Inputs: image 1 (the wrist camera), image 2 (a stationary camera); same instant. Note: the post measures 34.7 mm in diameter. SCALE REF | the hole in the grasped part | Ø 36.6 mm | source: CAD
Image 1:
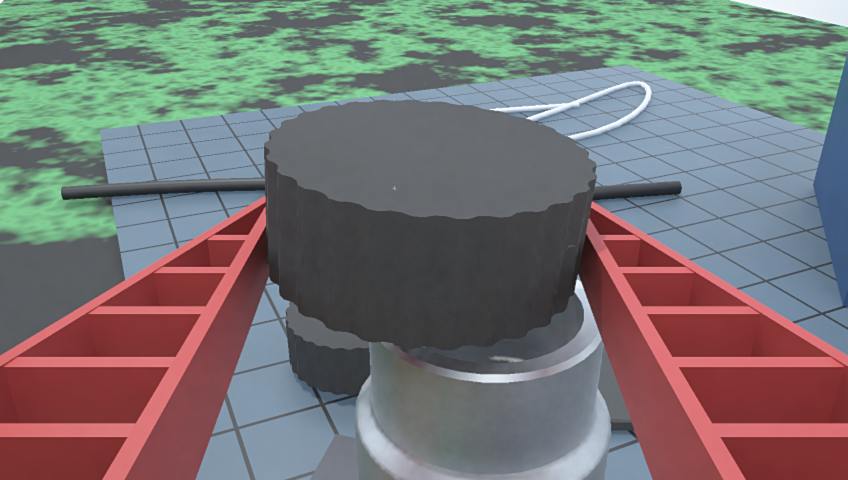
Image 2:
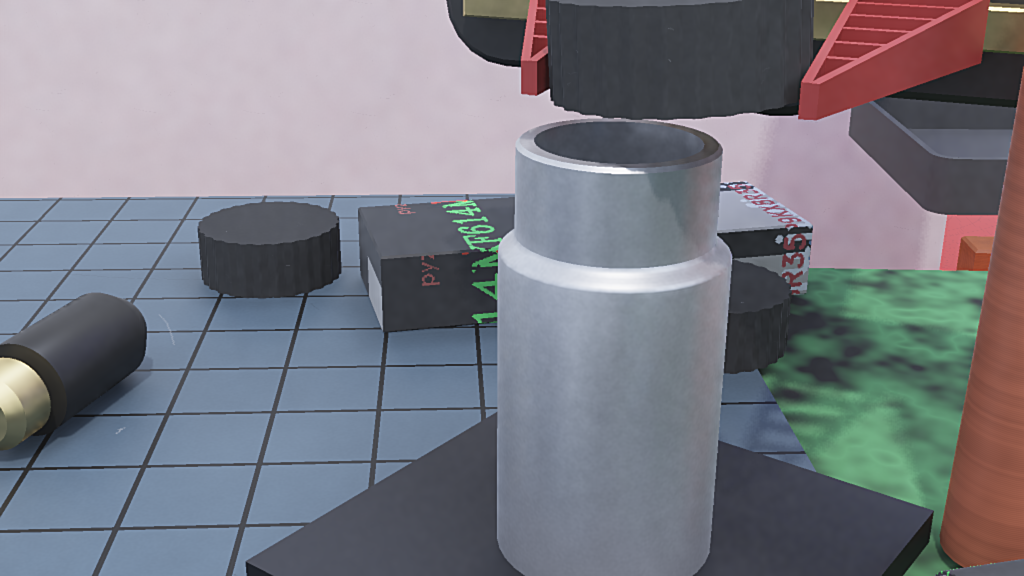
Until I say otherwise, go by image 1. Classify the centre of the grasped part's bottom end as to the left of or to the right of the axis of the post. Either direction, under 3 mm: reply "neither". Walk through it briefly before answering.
Bottom at [422, 260], post at [486, 305]
Gap along the axis ≈ 8.6 mm
Pushed straight on, it lands at [422, 312]
Its miss has a component of 63.5 px left
Scale that way ≈ 6.85 px/mm
Offset = 63.5 / 6.85 = 9.3 mm
Final answer: Left
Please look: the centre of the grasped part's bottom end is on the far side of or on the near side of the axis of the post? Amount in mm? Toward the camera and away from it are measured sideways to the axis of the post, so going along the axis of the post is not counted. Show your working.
Image 1: bottom at [422, 260], post at [486, 305]
Image 2: bottom at [679, 92], post at [618, 141]
Let g be the gap along the axis, d the offset away from image 1's camera, and s the offset to the right in image 1
s ≈ -9.3 mm
In image 1 it looks 5.7 mm out along the axis: 0.85 g + 0.53 d + 0.03 s = 5.7
In image 2 it looks 8.2 mm out along the axis: 0.97 g - 0.23 d + 0.08 s = 8.2
Solving: g = 8.6 mm, d = -2.5 mm
Final answer: Near side, 2.5 mm
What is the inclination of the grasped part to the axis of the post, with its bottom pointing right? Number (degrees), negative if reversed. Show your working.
Bottom at [422, 260]
10 mm back along its center line: [427, 194]
If it were straight, that would be at [422, 194]
The difference has a component of 5.5 px right
At about 7.5 px/mm, that's 5.5 / 7.5 = 0.7 mm
Its tail end leans asin(0.7 / 10) = 4° that way, so its bottom points left
Final answer: -4
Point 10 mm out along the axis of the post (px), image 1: [488, 244]
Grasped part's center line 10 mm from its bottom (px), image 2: [678, 30]
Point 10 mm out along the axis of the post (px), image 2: [621, 82]
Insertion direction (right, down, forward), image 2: [-0.01, 0.93, 0.36]
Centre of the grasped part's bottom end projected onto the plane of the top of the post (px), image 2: [676, 143]
